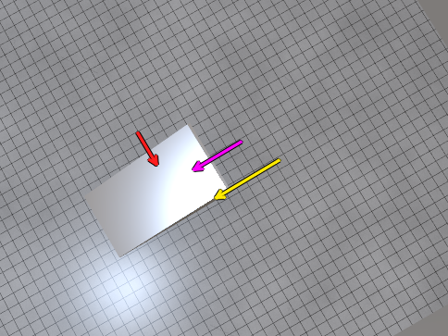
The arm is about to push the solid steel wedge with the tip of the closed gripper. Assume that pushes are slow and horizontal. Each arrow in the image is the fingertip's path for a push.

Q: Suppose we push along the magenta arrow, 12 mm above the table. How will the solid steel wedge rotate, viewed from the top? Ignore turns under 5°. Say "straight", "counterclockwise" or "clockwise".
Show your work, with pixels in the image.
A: The push goes from (240, 141) to (194, 169).
In the image, it goes mostly left.
The center of mass is at (169, 184).
The push's line passes through the center of mass.
Pushing left, through the center of mass, slides it with almost no turn.
Answer: straight
